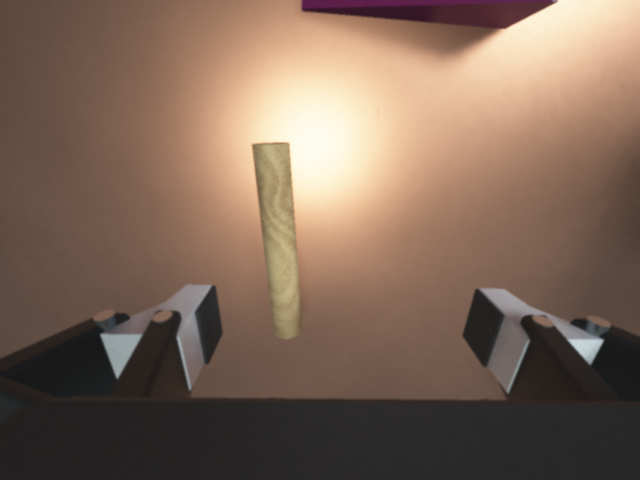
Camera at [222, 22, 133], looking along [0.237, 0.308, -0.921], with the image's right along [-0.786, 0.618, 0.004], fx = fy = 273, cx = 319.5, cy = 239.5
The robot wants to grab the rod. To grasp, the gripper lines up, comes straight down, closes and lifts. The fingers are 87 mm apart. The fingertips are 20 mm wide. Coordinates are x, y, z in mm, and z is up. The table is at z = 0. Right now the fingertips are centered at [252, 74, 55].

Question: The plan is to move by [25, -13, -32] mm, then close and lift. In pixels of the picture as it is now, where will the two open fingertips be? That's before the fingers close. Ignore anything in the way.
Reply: [184, 275] and [372, 278]

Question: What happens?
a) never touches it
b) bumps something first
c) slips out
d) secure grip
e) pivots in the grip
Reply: a

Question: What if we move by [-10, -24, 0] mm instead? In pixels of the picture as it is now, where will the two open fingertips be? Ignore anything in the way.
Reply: [186, 245] and [463, 249]

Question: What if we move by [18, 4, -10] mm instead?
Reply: [204, 323] and [419, 325]
